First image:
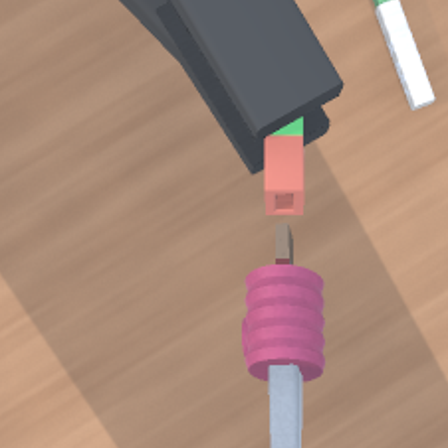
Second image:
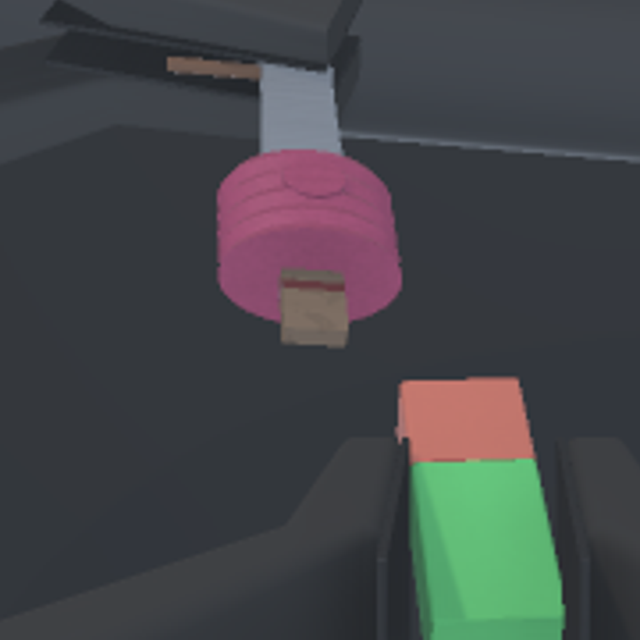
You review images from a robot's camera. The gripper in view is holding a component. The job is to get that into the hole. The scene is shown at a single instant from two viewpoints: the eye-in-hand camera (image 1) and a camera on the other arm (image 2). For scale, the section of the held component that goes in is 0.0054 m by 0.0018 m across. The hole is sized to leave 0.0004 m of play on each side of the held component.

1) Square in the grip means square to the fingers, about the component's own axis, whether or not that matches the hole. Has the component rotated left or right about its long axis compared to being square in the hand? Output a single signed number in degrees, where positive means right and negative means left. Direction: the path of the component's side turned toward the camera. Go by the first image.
-6.5
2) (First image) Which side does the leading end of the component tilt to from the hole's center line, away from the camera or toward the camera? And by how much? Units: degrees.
0.0°
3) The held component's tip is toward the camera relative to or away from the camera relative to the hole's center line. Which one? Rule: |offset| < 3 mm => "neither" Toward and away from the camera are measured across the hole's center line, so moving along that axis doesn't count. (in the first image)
toward
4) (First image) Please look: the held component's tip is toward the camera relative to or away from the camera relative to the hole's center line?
toward
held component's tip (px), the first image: (284, 230)
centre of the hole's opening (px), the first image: (284, 203)
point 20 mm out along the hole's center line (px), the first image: (285, 328)
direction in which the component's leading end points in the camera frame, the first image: [-0.01, -0.98, 0.21]
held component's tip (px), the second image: (315, 337)
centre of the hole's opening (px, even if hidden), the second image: (457, 407)
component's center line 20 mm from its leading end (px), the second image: (304, 195)
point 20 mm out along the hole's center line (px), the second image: (431, 252)
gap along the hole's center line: 8.8 mm
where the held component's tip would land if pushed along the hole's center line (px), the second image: (320, 410)
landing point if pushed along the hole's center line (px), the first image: (283, 171)
